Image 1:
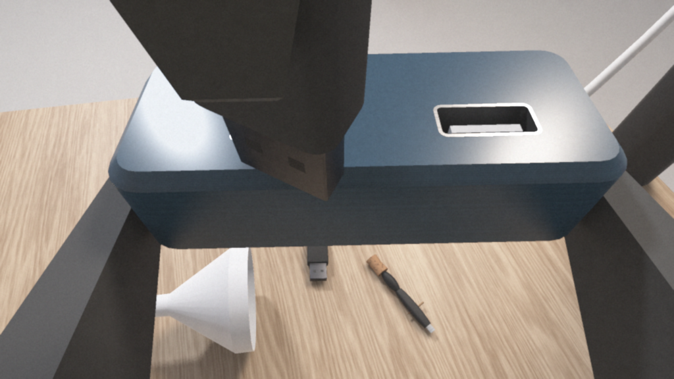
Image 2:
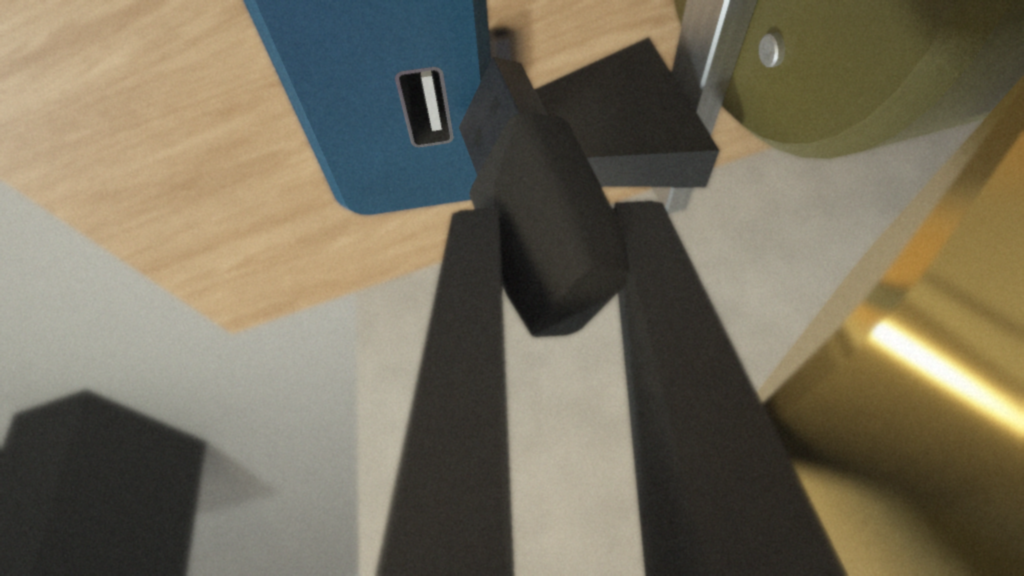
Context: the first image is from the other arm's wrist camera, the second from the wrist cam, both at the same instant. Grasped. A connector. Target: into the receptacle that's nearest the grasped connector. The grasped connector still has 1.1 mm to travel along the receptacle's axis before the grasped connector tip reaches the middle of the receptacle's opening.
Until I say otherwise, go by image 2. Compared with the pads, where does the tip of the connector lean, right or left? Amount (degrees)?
Left, 16 degrees

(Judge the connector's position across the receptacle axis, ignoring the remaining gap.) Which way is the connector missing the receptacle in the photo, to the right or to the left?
It's missing it to the right.

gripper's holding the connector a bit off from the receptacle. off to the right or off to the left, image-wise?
to the right

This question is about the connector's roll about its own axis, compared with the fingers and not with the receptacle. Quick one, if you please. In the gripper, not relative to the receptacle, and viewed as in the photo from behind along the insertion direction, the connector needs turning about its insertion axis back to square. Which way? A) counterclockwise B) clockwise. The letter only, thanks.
A

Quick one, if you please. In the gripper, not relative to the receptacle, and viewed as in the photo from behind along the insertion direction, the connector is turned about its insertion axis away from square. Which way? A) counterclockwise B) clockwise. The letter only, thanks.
B

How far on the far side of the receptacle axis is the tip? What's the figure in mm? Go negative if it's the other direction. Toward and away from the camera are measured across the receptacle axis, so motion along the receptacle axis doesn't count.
-1.7

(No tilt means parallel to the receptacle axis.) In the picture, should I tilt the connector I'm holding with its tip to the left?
No

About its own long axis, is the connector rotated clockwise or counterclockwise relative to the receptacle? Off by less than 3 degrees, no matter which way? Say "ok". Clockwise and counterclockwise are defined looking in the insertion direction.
Clockwise

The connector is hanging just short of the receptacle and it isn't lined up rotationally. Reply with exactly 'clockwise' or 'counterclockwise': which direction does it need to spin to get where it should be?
counterclockwise
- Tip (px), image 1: (292, 167)
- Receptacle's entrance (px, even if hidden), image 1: (282, 124)
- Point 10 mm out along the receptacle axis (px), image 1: (271, 60)
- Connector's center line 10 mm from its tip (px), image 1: (280, 113)
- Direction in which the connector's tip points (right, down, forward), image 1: [0.01, 0.48, 0.88]
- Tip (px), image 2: (488, 95)
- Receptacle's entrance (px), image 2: (426, 109)
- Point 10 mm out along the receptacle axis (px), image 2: (433, 163)
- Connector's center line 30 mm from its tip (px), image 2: (566, 275)
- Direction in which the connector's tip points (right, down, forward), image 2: [-0.31, -0.82, 0.48]
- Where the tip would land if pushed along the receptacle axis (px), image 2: (487, 90)
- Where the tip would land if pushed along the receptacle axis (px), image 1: (292, 173)

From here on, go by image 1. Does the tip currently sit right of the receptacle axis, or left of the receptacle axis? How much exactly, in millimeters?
Right, 0.3 mm

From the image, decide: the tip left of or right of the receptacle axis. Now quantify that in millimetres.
Right, 0.3 mm
